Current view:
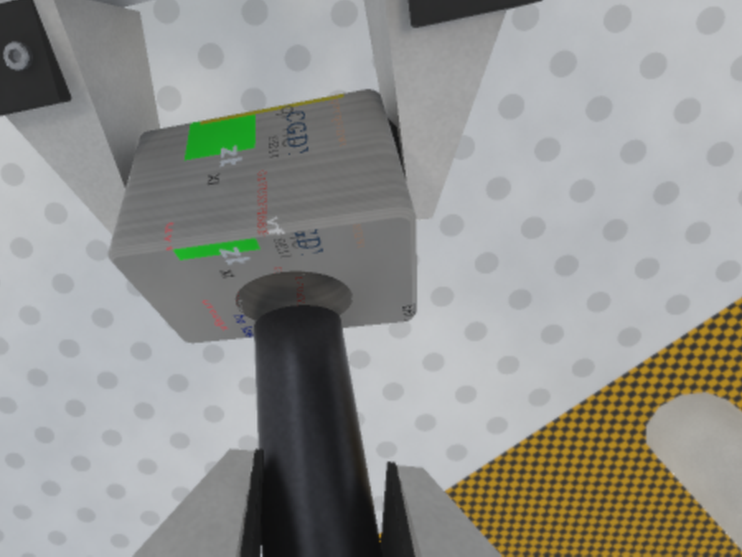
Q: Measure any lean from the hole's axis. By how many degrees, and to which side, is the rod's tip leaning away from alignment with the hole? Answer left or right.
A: 3 degrees, left
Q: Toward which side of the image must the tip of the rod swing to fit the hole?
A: Right
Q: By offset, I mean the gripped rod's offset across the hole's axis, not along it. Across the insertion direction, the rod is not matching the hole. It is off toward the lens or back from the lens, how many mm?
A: Back from the lens, 8.5 mm.
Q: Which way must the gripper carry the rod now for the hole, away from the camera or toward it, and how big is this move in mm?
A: Toward the camera, 8.5 mm.
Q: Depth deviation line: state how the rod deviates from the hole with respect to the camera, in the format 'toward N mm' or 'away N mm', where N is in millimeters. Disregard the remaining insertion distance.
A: away 8.5 mm
